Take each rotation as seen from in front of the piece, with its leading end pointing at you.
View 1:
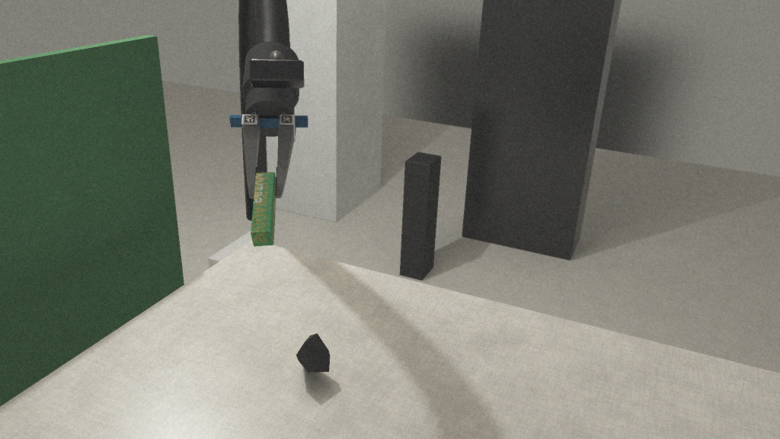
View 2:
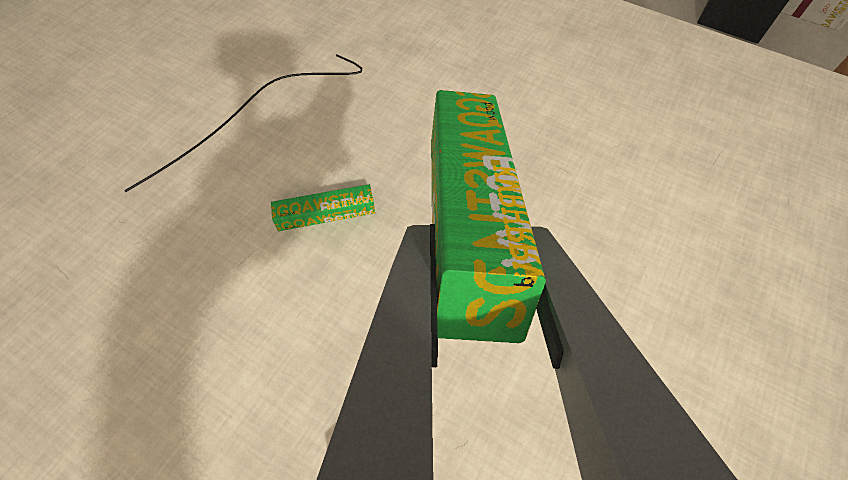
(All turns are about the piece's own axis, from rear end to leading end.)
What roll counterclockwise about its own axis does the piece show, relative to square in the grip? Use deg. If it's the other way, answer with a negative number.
5
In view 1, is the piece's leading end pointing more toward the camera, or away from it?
toward
